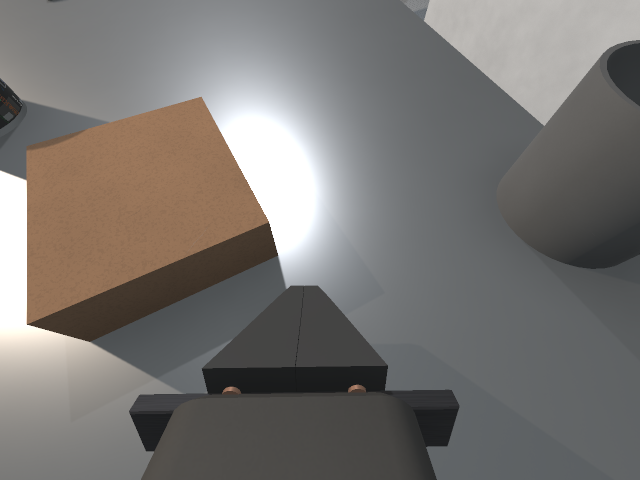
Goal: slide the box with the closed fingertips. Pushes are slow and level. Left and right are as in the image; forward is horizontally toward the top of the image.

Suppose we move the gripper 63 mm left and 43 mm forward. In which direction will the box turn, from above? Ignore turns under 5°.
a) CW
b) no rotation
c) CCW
b
